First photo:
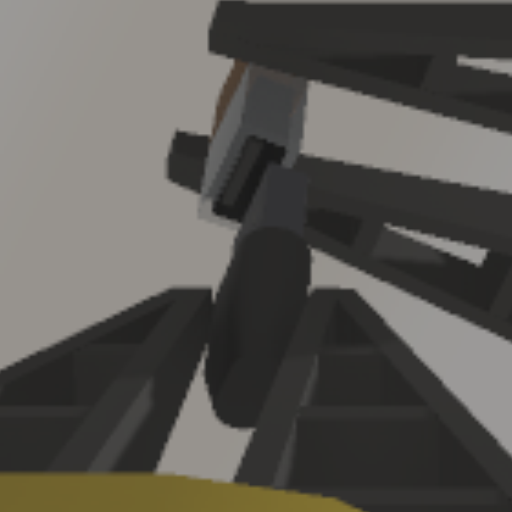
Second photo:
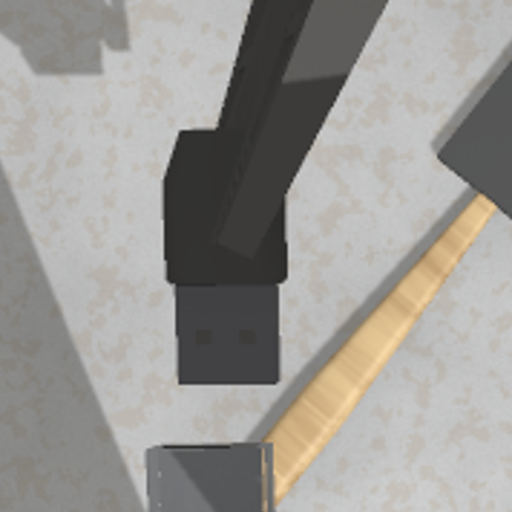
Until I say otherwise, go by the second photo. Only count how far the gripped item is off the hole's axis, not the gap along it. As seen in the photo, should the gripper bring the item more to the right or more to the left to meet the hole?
It should bring it more to the left.
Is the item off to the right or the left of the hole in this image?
The right
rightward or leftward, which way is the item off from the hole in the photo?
rightward
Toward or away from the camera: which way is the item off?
Toward the camera
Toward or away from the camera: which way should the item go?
Away from the camera
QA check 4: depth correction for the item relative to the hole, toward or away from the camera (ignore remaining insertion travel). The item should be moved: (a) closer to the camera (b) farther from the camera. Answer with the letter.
b
